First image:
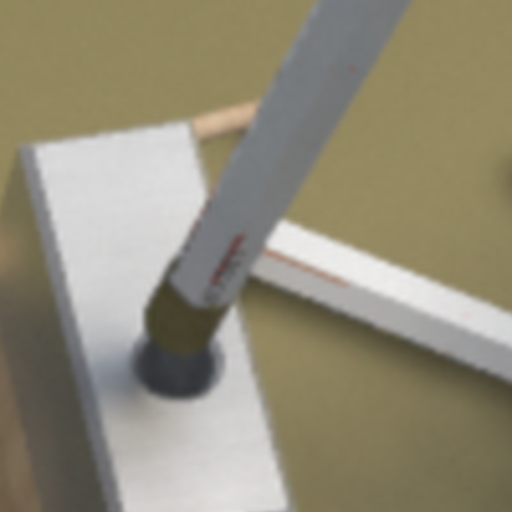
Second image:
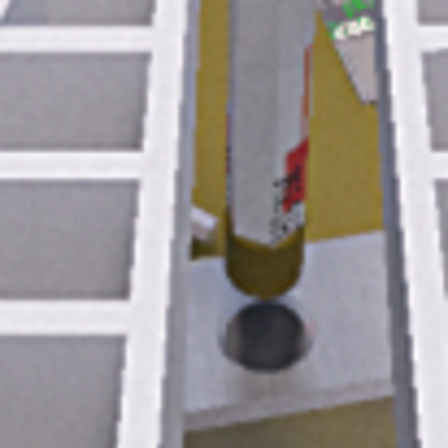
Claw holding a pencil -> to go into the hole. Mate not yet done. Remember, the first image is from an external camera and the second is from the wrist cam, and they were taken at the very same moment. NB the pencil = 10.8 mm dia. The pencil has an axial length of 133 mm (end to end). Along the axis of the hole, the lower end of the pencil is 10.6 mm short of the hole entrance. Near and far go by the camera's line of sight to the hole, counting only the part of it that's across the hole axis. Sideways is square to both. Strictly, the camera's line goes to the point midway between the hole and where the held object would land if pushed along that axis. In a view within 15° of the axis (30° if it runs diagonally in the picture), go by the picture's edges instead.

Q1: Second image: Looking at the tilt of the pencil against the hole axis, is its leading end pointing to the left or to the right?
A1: left
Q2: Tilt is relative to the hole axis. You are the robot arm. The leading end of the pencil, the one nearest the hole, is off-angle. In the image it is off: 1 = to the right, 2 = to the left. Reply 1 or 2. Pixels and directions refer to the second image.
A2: 2
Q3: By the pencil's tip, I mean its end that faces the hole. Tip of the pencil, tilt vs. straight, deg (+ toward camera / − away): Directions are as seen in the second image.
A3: -5°
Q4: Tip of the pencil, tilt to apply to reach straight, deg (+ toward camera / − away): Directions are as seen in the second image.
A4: 5°
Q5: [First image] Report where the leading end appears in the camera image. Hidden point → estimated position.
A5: [177, 325]
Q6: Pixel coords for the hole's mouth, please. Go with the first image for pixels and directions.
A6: [177, 360]
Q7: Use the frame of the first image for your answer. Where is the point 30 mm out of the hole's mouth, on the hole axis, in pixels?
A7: [223, 254]
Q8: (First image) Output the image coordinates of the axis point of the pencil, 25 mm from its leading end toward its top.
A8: [232, 229]
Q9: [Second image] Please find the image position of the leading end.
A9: [263, 267]
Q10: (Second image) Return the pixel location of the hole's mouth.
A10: [265, 330]
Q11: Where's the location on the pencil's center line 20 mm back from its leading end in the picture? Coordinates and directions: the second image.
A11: [266, 180]
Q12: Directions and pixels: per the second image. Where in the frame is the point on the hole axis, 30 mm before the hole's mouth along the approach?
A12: [263, 185]
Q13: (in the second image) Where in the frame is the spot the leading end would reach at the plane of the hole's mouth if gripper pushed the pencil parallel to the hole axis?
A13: [264, 316]
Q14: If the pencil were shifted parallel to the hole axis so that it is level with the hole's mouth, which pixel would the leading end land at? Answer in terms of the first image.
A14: [162, 361]
